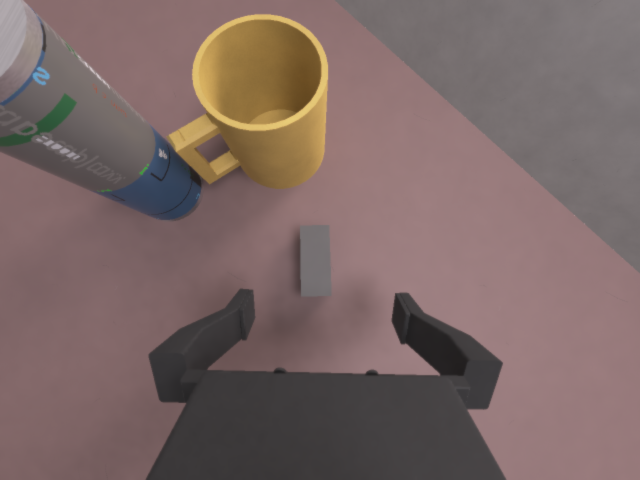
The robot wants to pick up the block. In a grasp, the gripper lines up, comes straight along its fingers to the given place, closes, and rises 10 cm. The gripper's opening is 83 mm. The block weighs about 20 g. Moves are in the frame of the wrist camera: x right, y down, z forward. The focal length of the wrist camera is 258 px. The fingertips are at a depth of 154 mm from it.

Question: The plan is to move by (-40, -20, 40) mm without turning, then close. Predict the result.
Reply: A finger hits the block on the way in.
